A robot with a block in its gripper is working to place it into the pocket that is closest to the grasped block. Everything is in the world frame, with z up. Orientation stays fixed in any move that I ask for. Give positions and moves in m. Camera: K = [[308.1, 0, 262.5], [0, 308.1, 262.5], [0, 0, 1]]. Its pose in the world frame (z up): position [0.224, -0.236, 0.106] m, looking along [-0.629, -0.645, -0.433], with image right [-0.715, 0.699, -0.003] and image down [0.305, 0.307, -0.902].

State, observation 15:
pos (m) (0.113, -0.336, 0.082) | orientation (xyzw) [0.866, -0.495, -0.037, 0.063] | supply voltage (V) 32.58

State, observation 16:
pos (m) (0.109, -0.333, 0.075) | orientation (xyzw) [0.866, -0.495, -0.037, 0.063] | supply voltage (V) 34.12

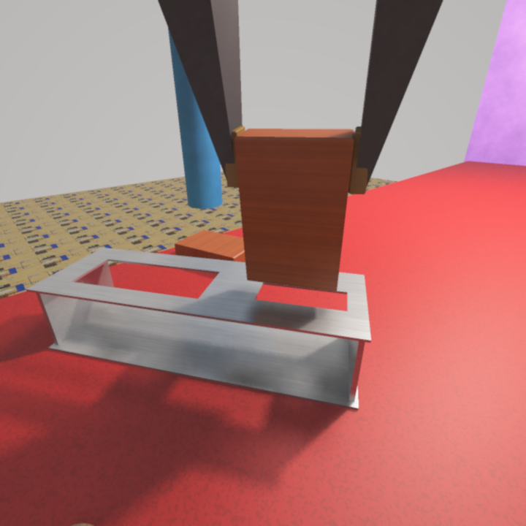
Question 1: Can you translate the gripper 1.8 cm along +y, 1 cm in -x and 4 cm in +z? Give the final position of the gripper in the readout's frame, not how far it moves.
(0.099, -0.315, 0.115)
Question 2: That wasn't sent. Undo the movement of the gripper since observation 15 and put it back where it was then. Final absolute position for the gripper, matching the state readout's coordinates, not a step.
(0.113, -0.336, 0.082)
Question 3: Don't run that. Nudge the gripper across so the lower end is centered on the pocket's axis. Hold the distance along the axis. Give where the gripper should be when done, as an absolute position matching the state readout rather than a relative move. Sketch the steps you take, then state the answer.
Now at (0.109, -0.333, 0.075)
Move by (-0.003, 0.005, 0.000)
x: 0.109 - 0.003 = 0.106
y: -0.333 + 0.005 = -0.328
z: 0.075 + 0.000 = 0.075
Answer: (0.106, -0.328, 0.075)
